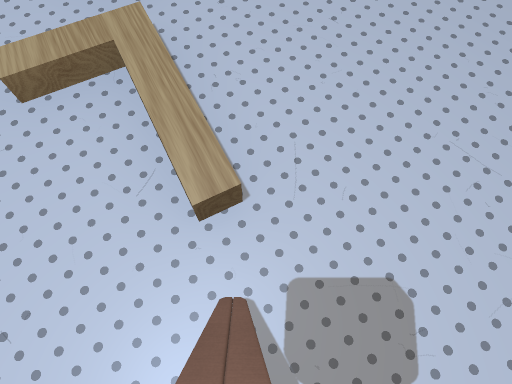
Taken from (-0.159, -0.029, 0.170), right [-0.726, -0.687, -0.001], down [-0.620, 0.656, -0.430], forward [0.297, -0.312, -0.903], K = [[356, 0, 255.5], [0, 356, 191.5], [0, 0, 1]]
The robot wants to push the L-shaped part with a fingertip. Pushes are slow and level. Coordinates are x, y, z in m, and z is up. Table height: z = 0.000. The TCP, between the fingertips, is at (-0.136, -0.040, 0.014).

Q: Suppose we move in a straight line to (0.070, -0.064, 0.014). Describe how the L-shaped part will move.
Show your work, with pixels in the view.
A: The push goes from (233, 300) to (25, 33).
In the view, it goes mostly up.
The center of mass is at (132, 86). Projected to the push's height, it's at (130, 81).
The push's line passes left of the center of mass.
Pushing up, left of the center of mass, turns it clockwise.
Answer: It slides, and turns clockwise by about 20° (seen from above).

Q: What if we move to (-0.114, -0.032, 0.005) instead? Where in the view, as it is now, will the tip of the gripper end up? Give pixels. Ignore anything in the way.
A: (188, 282)

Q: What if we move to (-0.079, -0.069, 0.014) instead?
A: (193, 175)

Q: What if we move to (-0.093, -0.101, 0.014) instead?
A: (258, 151)
